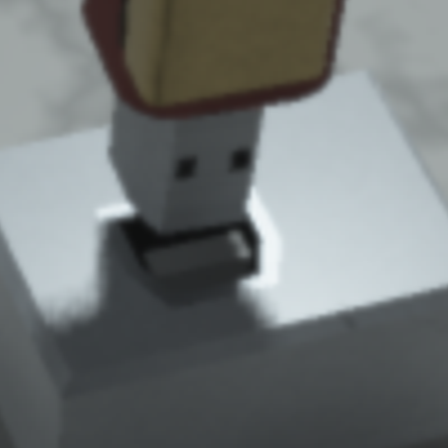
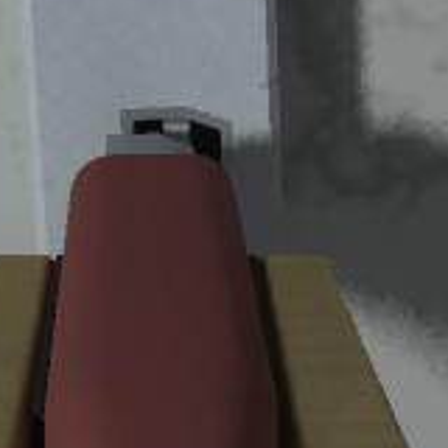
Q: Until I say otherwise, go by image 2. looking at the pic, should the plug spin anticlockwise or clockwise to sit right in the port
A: anticlockwise
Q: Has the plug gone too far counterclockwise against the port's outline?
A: No
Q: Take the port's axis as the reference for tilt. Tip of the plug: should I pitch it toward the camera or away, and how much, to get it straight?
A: Toward, 2.4°
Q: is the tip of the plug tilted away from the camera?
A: yes
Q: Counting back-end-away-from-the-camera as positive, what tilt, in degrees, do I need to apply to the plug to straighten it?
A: 2.4 degrees
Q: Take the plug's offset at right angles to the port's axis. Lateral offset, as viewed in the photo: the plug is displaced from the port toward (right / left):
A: Left
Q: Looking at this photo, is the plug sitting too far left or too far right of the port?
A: It's sitting too far left.
